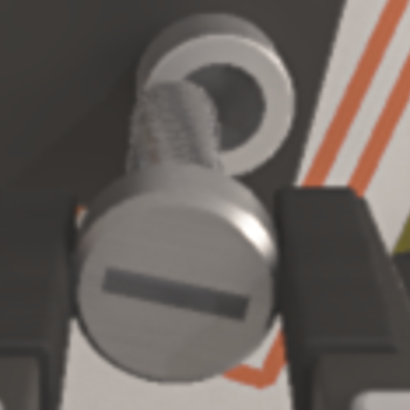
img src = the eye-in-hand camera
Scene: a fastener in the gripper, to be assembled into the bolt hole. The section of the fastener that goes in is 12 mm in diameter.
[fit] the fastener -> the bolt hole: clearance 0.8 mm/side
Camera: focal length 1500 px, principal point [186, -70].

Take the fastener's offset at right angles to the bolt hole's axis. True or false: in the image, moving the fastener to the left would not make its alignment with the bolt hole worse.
False
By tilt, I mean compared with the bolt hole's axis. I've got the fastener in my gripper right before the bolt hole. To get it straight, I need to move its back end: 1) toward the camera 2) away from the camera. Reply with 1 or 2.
2
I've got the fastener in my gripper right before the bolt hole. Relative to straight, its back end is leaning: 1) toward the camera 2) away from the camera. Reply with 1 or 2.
1
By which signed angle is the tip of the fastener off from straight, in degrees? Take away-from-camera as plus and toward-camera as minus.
+2°
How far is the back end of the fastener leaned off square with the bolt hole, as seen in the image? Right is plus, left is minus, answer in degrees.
-5°
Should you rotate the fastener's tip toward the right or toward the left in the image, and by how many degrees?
Toward the left, 5°
